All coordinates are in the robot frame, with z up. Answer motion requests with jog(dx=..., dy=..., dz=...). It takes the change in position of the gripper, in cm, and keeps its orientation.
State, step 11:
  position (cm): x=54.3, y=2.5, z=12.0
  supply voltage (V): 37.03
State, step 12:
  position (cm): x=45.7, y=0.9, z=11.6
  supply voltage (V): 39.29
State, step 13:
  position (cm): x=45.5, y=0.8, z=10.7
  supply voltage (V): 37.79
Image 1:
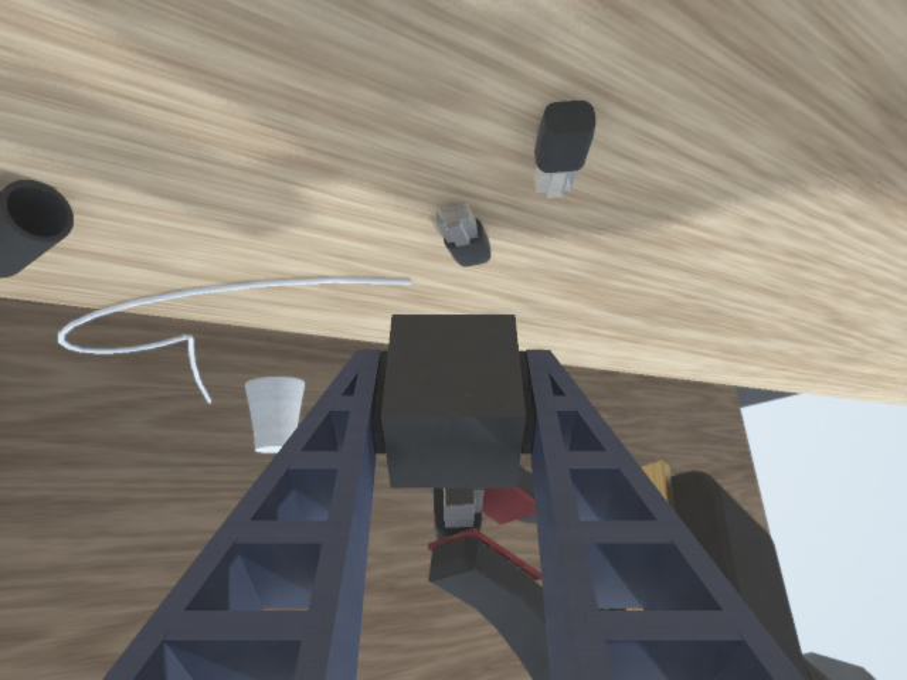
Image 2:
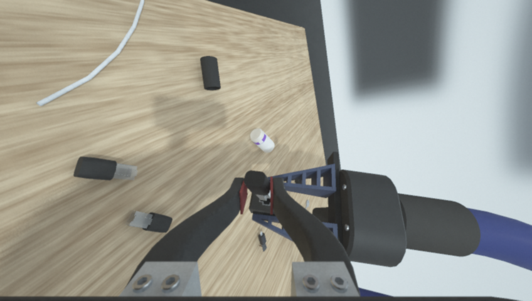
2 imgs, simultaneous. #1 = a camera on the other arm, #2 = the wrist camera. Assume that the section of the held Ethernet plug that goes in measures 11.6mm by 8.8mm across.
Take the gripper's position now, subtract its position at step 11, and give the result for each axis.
x=-8.8, y=-1.7, z=-1.3
